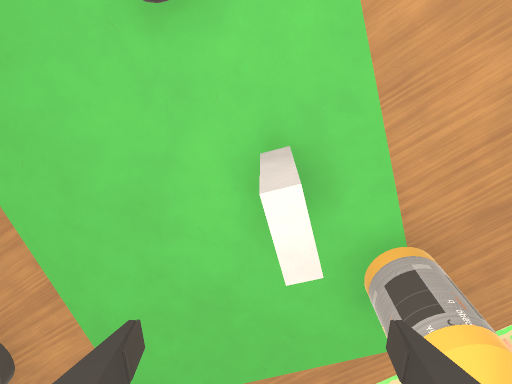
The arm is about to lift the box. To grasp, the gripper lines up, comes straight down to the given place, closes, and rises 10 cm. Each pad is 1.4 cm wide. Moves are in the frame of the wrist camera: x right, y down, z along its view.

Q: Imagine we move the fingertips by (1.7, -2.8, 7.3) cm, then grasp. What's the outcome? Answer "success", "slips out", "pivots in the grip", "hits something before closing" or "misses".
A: success

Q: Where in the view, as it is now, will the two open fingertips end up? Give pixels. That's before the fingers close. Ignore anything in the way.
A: (211, 236) and (368, 236)

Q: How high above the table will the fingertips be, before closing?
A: 8.1 cm
